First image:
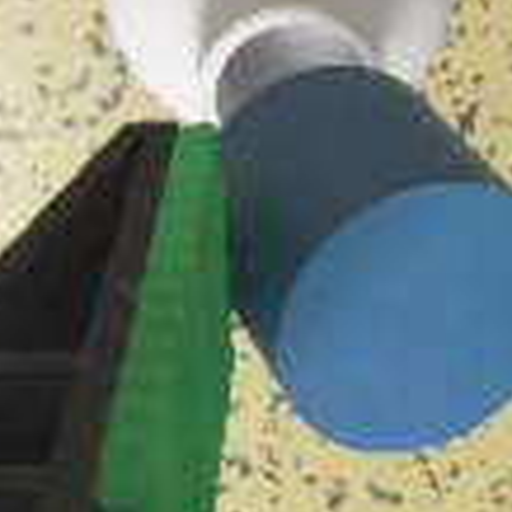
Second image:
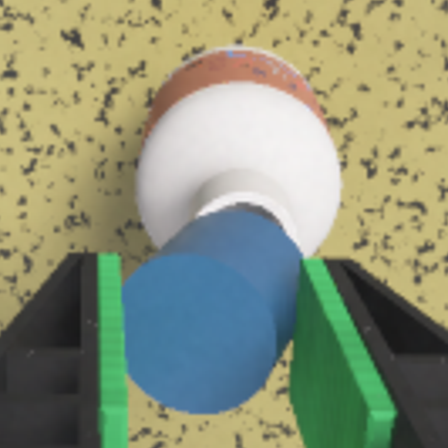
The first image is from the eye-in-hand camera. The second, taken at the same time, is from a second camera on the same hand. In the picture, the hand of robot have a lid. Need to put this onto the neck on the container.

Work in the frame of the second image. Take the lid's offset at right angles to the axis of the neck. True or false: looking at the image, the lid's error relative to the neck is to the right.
False

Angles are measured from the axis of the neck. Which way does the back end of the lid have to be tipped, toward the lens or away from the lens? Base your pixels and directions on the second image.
Away from the lens

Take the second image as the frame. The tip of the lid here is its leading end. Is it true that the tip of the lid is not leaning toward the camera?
Yes

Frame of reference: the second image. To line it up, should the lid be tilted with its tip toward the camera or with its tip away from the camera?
Tilt it 3° with its tip toward the camera.

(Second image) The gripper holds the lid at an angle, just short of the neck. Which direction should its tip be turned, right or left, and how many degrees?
Left, 16 degrees

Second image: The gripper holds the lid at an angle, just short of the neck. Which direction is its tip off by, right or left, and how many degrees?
Right, 16 degrees

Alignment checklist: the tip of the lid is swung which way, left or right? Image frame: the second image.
right
